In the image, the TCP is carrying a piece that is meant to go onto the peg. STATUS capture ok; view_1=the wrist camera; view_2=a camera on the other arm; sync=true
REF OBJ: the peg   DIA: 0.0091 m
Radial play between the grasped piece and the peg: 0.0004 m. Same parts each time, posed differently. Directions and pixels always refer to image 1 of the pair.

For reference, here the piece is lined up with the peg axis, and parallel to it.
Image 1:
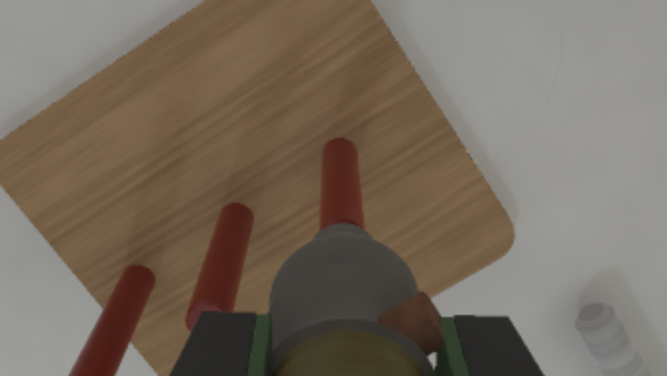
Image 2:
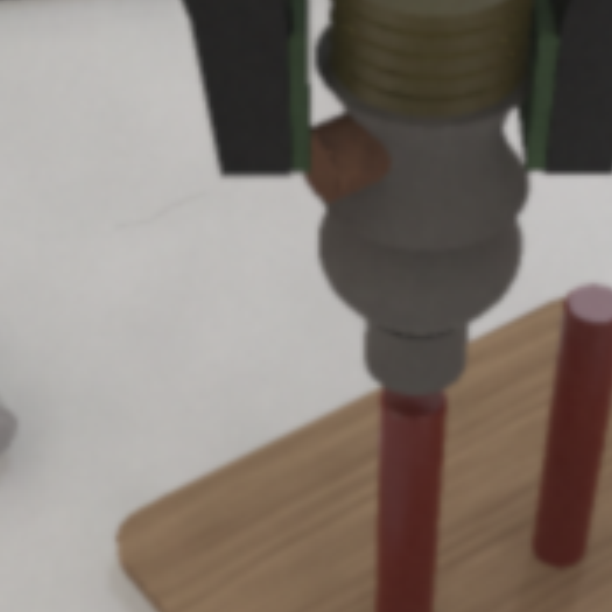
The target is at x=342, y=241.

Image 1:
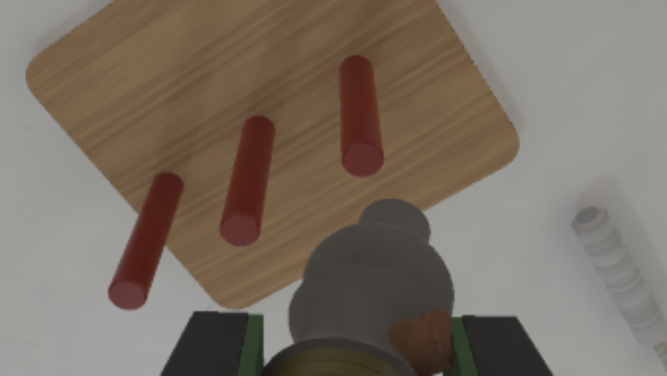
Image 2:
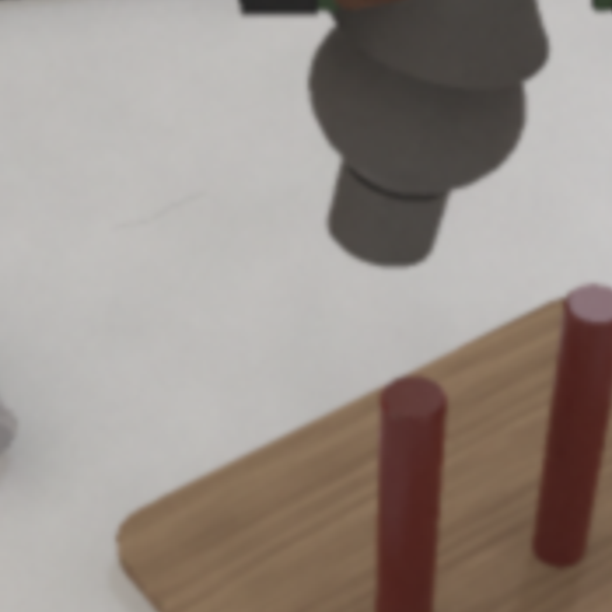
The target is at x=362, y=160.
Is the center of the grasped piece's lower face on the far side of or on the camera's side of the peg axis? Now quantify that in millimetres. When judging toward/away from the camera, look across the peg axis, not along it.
Far side, 1 mm
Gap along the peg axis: 26 mm

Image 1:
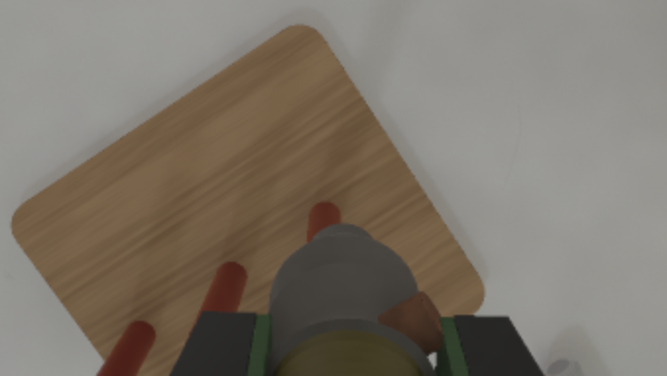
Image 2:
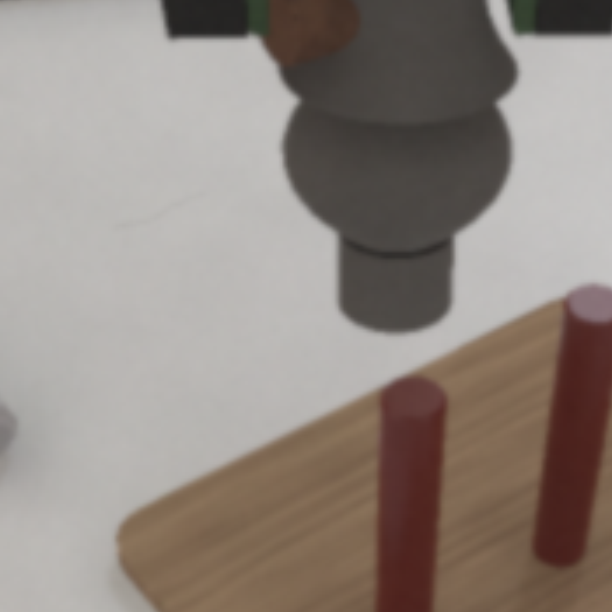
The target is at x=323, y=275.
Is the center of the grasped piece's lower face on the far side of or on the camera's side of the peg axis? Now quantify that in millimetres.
Camera's side, 12 mm
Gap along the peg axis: 27 mm

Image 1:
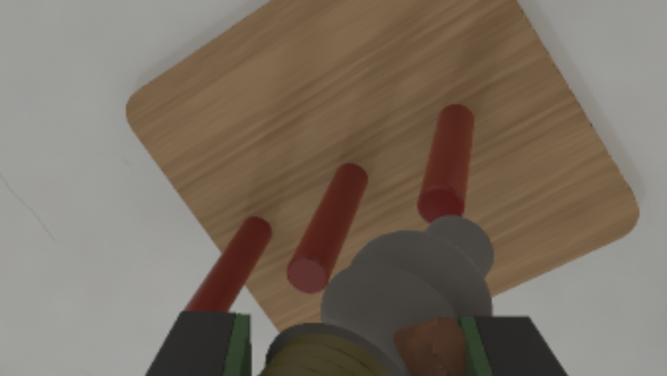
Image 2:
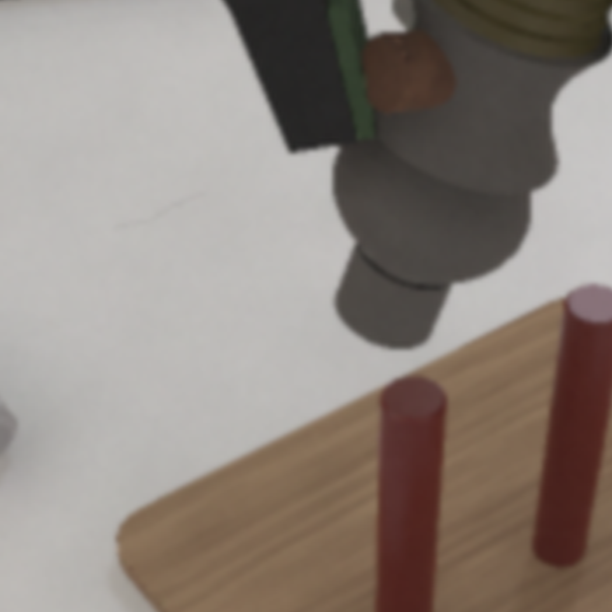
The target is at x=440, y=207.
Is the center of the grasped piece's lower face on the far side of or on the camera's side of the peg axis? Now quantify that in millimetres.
Far side, 2 mm
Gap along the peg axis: 12 mm

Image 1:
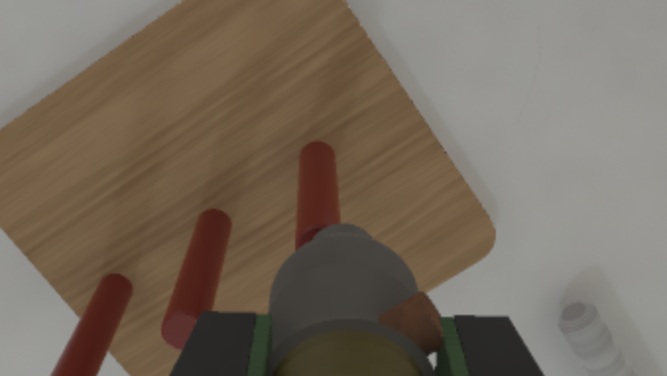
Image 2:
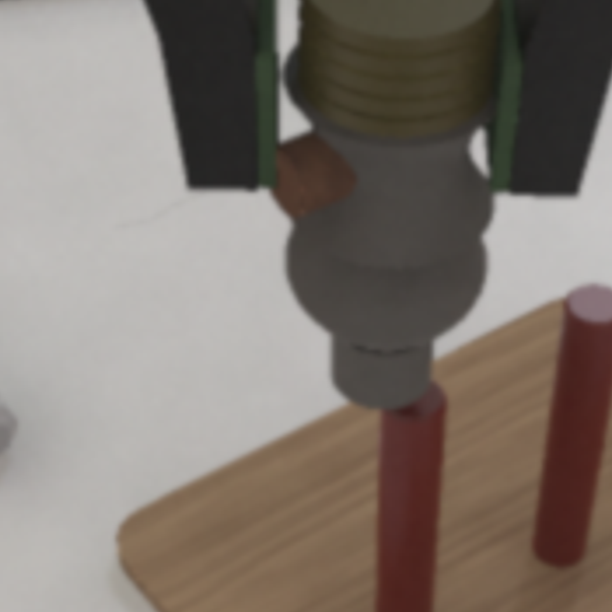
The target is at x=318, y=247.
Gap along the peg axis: 4 mm
